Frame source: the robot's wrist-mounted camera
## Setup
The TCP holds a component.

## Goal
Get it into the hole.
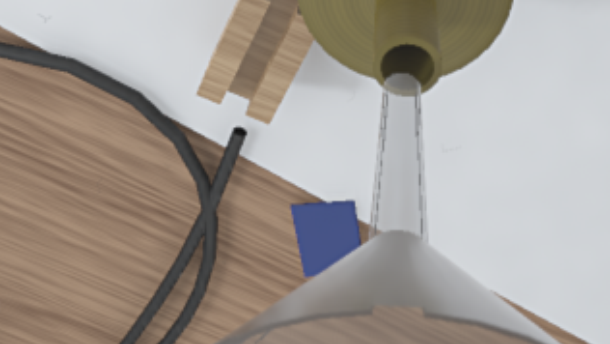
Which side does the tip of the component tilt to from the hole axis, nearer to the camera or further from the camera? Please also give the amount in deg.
nearer, 1°
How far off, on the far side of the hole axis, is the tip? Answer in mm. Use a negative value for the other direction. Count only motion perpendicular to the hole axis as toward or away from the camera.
1.3
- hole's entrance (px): [407, 67]
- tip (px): [401, 88]
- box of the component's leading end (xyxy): [383, 73, 420, 103]
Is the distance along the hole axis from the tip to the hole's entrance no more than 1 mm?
no
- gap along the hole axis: 5.8 mm
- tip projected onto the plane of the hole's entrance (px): [401, 73]
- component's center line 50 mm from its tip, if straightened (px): [404, 282]
